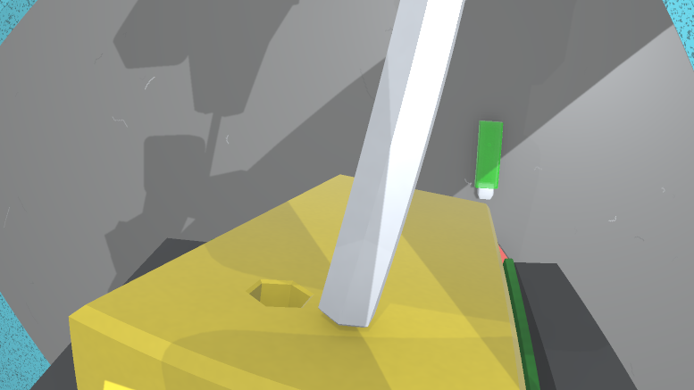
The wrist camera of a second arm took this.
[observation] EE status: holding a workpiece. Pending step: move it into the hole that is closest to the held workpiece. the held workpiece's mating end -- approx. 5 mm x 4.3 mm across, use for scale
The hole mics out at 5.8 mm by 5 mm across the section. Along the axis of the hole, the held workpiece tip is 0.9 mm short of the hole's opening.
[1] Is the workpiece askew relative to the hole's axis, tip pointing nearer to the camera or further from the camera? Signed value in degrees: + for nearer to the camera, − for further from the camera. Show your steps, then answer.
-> If it were straight, the workpiece would be seen about 63° from end-on
It's seen about 62° from end-on
Its back end leans 63 - 62 = 1° nearer to the camera, so its tip points further from the camera
So: -1

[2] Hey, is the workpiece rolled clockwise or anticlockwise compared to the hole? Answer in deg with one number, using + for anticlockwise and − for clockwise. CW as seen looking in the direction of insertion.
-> -2

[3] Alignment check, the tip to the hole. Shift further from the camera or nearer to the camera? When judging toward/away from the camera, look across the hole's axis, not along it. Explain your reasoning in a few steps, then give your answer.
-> Tip at (346, 314), hole at (280, 292)
Gap along the axis ≈ 0.9 mm
Pushed straight in, it lands at (344, 322)
Its miss has a component of 20.4 px nearer to the camera
Scale that way ≈ 5.15 px/mm
Offset = 20.4 / 5.15 = 4.0 mm
So: Further

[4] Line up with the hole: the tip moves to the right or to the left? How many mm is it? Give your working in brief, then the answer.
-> Tip at (346, 314), hole at (280, 292)
Gap along the axis ≈ 0.9 mm
Pushed straight in, it lands at (344, 322)
Its miss has a component of 68.0 px to the right
Scale that way ≈ 11.36 px/mm
Offset = 68.0 / 11.36 = 6.0 mm
So: 6.0 mm left

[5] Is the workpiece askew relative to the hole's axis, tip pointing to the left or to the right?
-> Left
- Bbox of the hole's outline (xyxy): [250, 280, 309, 306]
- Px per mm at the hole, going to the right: 10.8
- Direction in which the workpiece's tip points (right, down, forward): [-0.24, 0.94, 0.24]
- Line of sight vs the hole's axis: 64°
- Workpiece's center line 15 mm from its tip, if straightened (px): (376, 135)
